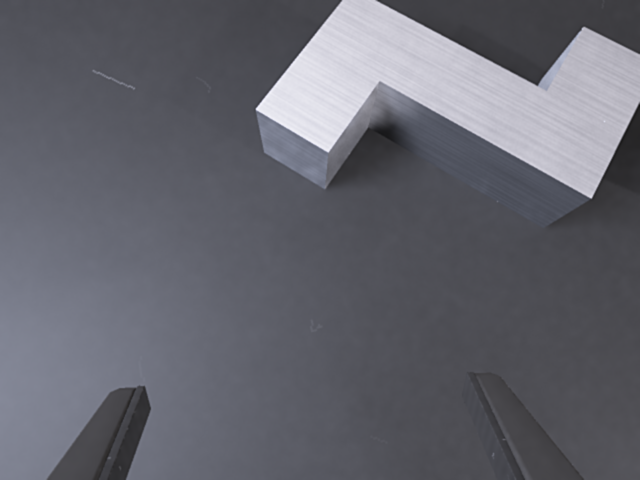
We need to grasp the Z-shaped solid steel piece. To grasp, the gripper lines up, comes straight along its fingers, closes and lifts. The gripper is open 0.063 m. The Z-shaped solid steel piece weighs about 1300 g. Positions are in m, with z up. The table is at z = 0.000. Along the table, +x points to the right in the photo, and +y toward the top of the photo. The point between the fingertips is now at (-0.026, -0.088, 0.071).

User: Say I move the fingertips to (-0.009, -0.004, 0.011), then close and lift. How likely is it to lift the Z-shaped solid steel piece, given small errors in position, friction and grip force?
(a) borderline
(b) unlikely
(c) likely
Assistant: b

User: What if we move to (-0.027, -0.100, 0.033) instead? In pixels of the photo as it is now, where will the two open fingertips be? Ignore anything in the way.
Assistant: (190, 433) and (419, 422)

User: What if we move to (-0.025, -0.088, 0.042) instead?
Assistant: (190, 390) and (431, 380)

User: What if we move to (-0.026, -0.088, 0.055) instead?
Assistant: (172, 392) and (440, 381)

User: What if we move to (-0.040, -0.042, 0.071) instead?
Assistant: (112, 179) and (387, 172)

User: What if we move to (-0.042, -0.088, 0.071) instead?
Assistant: (69, 396) and (387, 383)

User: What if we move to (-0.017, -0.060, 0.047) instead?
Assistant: (226, 279) and (458, 271)
